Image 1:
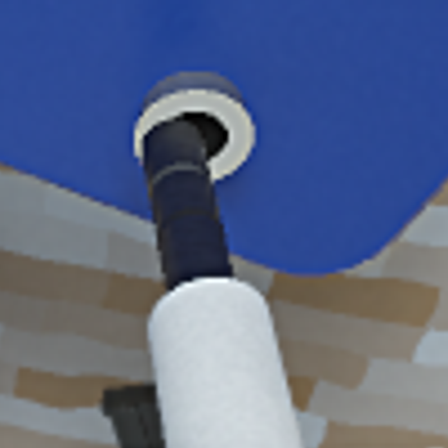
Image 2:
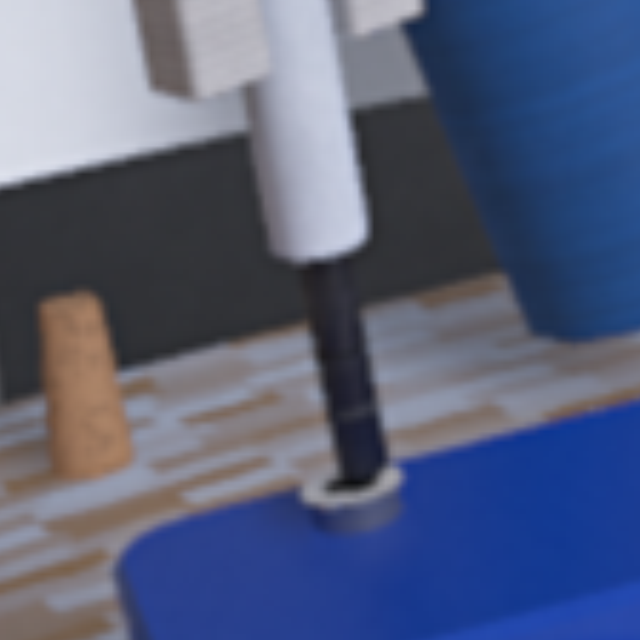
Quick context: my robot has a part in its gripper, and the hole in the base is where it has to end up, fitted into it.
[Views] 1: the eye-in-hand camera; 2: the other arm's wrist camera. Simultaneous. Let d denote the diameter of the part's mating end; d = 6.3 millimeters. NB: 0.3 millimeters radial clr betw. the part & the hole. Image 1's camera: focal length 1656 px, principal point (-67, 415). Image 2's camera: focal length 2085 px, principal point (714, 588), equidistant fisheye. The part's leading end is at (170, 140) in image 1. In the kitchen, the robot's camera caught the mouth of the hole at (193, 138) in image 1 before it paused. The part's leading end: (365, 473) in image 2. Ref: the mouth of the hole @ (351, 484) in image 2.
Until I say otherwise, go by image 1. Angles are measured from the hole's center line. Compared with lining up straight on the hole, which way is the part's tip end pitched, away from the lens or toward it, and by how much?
Away from the lens, 5°
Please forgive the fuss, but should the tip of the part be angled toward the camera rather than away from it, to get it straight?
Yes
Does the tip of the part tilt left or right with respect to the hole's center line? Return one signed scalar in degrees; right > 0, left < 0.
-5
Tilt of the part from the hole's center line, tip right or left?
Left
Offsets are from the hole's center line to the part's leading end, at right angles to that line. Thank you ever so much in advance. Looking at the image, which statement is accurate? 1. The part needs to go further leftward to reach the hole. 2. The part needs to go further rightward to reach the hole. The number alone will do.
2
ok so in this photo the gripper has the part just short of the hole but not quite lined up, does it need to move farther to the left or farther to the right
farther to the right
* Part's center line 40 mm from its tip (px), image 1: (224, 401)
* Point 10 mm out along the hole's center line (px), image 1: (196, 202)
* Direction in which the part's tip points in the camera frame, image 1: [-0.01, -0.67, 0.74]
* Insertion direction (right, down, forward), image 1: [0.08, -0.74, 0.67]
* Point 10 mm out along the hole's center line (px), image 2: (335, 404)
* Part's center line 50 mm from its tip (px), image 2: (288, 69)
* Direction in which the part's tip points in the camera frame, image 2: [0.09, 0.84, 0.54]
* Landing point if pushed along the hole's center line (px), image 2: (366, 477)
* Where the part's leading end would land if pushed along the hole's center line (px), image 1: (170, 137)
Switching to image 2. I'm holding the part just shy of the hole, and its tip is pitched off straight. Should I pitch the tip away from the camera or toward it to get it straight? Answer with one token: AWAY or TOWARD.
TOWARD
